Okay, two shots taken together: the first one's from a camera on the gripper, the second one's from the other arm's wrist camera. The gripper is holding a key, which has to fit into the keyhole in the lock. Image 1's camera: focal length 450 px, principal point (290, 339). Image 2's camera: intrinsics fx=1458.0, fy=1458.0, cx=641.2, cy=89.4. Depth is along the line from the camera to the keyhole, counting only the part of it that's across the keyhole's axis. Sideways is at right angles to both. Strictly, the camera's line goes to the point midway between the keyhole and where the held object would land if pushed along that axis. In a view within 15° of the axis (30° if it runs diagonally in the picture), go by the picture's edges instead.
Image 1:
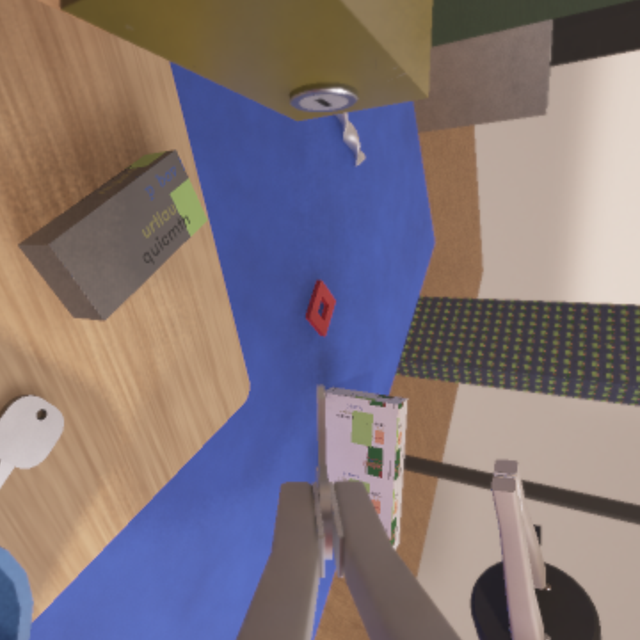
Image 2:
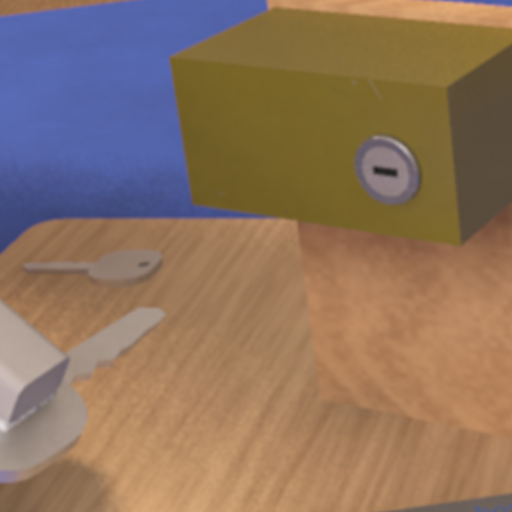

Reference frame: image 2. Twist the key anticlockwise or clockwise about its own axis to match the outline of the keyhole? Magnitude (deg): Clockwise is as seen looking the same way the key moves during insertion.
anticlockwise, 31°

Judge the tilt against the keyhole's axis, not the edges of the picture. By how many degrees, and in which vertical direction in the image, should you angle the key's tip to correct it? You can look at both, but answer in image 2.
2° up

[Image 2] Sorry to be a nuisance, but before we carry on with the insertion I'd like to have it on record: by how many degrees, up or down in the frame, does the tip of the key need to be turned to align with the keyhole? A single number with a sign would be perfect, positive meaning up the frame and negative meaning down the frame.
+2°

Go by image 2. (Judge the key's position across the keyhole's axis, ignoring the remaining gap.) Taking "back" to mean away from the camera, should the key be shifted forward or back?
forward
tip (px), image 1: (320, 385)
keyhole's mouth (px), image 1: (323, 102)
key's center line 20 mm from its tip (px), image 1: (321, 452)
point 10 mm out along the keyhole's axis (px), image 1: (323, 144)
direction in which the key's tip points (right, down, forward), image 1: [-0.04, -0.98, -0.17]
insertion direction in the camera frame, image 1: [-0.01, -0.98, -0.20]
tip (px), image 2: (160, 314)
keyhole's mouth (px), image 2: (385, 171)
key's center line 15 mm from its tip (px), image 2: (104, 350)
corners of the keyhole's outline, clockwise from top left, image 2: (372, 165), (397, 169), (398, 177), (373, 174)
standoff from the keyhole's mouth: 74.3 mm
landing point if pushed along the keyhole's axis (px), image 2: (371, 167)
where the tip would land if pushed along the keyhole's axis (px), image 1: (319, 98)

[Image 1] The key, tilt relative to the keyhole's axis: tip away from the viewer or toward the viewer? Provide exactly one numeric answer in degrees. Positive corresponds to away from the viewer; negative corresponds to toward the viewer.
1
